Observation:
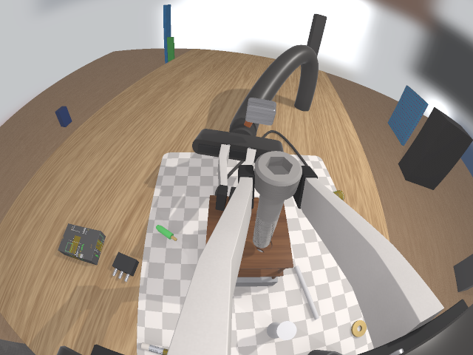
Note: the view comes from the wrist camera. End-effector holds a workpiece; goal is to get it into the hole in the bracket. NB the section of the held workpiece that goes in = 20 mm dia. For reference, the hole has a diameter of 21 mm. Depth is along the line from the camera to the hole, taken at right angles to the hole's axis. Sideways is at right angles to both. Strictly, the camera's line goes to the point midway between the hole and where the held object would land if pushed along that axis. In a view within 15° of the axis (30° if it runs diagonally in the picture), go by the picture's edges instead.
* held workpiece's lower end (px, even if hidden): [261, 240]
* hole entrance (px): [263, 244]
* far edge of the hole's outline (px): [267, 237]
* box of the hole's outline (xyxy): [254, 236, 272, 252]
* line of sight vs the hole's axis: 26°
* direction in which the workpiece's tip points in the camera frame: [0.00, 0.66, 0.76]
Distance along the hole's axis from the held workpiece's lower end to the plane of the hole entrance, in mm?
Can't tell exactly from this far: probably 0 to 20 mm. A closer look would settle it.
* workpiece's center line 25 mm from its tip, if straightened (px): [266, 230]
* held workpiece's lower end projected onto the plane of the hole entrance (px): [259, 245]
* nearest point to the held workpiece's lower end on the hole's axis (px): [266, 239]
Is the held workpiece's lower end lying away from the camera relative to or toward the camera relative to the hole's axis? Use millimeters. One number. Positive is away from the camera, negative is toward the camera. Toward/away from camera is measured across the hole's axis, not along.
-3.9
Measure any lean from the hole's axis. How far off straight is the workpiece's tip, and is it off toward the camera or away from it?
3°, away from the camera
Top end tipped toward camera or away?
toward
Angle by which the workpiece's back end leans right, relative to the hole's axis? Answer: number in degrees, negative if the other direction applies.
-5
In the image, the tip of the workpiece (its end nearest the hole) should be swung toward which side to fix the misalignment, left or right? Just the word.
left
